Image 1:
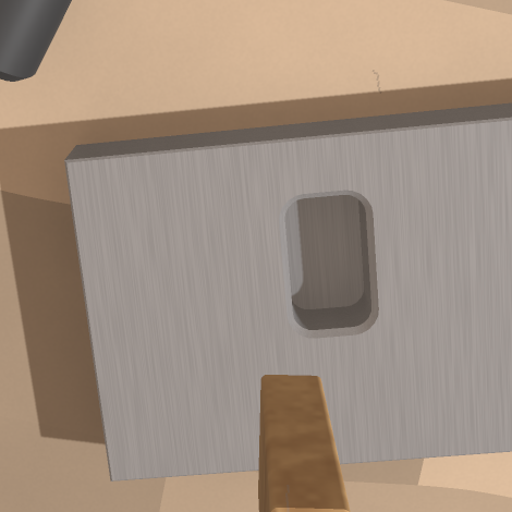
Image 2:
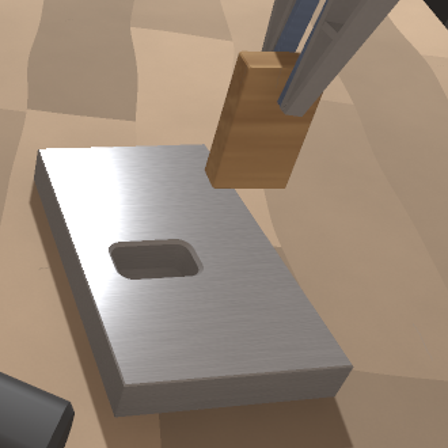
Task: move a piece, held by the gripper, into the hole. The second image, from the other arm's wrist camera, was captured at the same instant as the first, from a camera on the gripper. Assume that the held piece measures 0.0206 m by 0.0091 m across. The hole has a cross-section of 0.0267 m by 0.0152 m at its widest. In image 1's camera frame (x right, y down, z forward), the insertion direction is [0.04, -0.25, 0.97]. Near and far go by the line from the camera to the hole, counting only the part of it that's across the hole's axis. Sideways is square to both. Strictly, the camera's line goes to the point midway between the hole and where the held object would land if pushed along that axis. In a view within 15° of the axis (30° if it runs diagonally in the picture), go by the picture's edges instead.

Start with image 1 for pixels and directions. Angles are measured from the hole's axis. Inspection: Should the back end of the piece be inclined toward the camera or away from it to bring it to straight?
The back end should be inclined 2° away from the camera.
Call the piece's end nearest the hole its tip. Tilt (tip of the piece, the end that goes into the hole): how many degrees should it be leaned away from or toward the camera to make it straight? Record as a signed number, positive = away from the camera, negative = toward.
-2°
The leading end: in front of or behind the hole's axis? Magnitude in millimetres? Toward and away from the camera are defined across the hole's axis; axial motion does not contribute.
11.4 mm behind
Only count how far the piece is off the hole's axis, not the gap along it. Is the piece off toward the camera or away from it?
away
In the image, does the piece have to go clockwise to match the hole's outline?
No.
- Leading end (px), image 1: x=289, y=436
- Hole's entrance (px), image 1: x=329, y=265
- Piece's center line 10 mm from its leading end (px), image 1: x=293, y=471
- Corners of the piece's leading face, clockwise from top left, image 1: x=260, y=373, x=321, y=374, x=316, y=498, x=257, y=497
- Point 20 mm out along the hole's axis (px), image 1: x=341, y=305
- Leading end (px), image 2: x=244, y=179
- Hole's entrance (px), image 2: x=155, y=258
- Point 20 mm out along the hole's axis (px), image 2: x=170, y=210
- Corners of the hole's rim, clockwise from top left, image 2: x=108, y=244, x=186, y=240, x=203, y=272, x=122, y=277
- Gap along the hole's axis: 39.4 mm
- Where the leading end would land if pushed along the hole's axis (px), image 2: x=205, y=280
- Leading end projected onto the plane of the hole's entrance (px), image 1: x=276, y=332
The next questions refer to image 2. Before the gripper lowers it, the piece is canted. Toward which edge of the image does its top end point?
Left
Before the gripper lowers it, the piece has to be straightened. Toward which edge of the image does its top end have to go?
Right
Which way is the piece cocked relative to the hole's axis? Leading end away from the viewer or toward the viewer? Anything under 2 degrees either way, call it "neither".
neither
